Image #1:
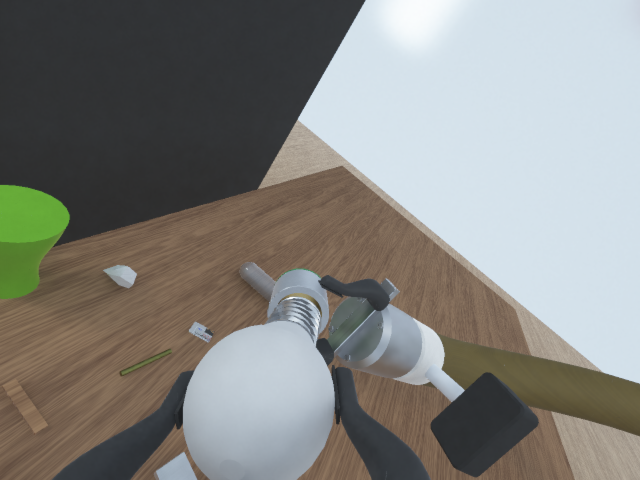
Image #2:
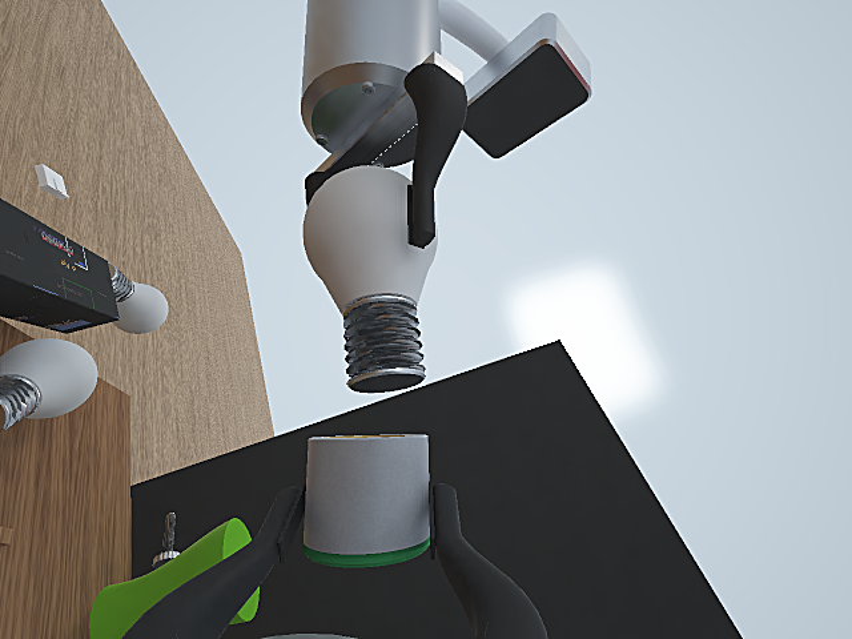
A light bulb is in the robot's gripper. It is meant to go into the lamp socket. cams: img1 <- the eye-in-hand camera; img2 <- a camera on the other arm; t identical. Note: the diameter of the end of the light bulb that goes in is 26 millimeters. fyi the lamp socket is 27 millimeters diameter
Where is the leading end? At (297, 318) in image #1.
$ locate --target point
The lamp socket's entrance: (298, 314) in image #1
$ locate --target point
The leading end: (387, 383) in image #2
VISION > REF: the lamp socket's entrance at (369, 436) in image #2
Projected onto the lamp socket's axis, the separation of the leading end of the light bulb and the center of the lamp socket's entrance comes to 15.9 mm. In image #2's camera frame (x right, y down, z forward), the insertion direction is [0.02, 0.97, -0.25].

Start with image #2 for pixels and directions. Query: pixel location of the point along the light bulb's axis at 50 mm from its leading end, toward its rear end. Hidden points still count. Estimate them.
(373, 250)

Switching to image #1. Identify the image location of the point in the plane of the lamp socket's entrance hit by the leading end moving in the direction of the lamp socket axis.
(298, 304)

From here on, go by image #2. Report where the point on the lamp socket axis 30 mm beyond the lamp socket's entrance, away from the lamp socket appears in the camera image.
(370, 338)

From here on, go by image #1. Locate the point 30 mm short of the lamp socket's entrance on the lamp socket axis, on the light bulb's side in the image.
(296, 345)

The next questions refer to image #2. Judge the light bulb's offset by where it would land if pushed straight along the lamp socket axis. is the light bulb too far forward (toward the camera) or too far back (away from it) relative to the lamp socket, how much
too far back, 3.5 mm

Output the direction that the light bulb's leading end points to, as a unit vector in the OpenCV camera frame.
[0.14, 0.92, -0.37]

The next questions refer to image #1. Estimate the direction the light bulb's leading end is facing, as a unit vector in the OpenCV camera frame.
[0.14, -0.25, 0.96]

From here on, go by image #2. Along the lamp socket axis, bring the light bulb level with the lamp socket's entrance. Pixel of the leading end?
(387, 435)

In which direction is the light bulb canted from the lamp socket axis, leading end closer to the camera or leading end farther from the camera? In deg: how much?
Closer, 8°
